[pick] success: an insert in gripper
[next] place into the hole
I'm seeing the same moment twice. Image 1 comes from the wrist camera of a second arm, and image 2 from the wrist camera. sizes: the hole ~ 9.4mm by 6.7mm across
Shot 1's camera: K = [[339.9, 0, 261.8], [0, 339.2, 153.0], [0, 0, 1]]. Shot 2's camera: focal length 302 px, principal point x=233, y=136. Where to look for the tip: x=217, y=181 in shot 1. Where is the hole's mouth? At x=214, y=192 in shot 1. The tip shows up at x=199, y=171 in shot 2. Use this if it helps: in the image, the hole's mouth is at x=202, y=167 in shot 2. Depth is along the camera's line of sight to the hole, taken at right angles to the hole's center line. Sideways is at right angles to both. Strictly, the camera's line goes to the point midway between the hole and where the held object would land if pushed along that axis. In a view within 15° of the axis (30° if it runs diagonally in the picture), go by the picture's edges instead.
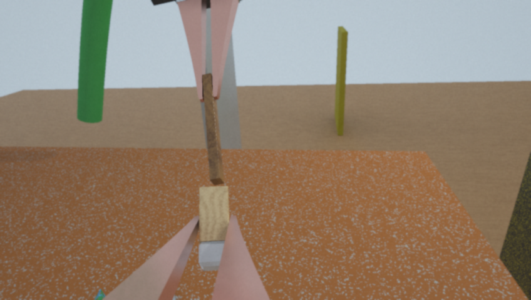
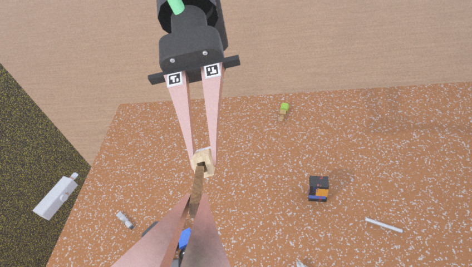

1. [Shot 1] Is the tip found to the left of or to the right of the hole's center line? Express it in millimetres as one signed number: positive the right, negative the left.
2
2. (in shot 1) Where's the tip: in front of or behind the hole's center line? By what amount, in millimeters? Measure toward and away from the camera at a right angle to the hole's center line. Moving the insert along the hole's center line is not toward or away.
Behind, 1 mm
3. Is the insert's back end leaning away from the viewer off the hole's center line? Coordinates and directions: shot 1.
Yes
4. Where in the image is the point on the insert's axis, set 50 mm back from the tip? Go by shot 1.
x=211, y=111
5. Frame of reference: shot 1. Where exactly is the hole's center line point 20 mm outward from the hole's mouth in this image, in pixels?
x=214, y=160
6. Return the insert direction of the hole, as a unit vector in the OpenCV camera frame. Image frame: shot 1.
[0.08, 0.89, -0.45]
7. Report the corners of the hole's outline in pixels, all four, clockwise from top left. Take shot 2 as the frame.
x=196, y=163, x=204, y=161, x=207, y=171, x=200, y=173
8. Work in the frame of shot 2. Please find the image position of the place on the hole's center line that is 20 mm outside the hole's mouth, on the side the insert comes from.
x=199, y=174
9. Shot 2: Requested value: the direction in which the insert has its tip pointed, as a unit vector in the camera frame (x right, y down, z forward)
[-0.07, -0.18, 0.98]
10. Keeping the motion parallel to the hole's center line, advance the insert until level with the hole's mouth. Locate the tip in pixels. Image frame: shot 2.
x=200, y=169
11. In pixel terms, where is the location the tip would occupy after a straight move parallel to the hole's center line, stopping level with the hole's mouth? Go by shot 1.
x=217, y=192
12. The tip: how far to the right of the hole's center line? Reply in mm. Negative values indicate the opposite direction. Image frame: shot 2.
-1
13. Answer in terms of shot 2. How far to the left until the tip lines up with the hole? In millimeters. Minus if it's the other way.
-1
